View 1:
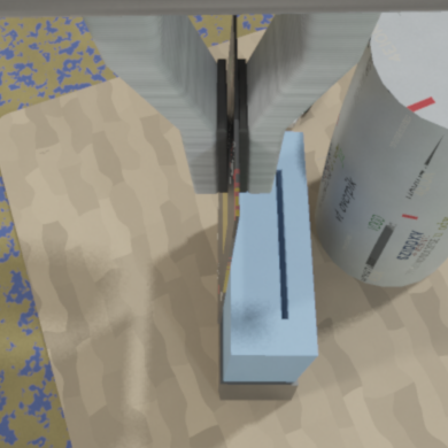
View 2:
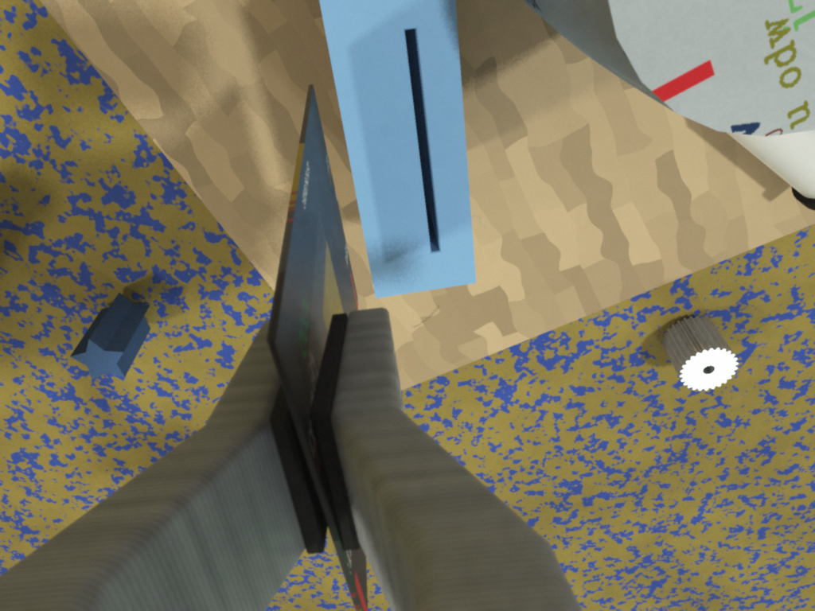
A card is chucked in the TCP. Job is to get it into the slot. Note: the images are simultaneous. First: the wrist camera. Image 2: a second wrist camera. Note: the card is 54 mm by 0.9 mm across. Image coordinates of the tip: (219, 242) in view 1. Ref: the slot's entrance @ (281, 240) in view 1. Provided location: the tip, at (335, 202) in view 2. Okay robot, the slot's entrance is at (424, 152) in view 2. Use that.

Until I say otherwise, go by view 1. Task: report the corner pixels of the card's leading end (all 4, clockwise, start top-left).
(218, 173), (220, 173), (220, 319), (217, 319)
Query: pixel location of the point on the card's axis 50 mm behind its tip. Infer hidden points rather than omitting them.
(227, 175)
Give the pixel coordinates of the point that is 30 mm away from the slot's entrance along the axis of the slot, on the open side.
(294, 205)
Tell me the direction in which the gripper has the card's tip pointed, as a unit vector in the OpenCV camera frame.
[-0.04, 0.46, 0.89]
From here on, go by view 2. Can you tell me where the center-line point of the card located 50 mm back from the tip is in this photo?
(332, 333)
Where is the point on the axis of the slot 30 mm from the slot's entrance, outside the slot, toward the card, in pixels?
(440, 208)
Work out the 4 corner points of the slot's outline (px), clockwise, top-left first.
(404, 30), (415, 29), (439, 250), (431, 252)
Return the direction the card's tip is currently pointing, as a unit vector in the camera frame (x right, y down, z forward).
[-0.08, -0.57, 0.82]
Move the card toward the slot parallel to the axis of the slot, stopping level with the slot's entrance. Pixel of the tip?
(336, 185)
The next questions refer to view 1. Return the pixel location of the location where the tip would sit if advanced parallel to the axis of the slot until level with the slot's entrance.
(217, 252)
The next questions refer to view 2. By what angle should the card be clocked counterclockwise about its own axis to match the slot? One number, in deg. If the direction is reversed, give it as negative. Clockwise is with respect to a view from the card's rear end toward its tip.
0
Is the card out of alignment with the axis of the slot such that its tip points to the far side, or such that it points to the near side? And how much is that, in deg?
0°
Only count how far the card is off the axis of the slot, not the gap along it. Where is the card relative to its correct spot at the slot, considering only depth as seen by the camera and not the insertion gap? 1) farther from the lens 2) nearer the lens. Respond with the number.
1
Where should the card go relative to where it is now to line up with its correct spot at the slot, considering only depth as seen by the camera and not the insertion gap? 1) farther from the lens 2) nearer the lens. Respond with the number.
2
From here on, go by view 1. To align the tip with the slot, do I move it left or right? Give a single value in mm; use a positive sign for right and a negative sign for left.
20.3
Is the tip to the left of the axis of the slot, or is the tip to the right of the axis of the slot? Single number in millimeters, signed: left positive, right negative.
20.3
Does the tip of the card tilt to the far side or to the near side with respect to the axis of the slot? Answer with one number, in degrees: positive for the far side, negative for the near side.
0
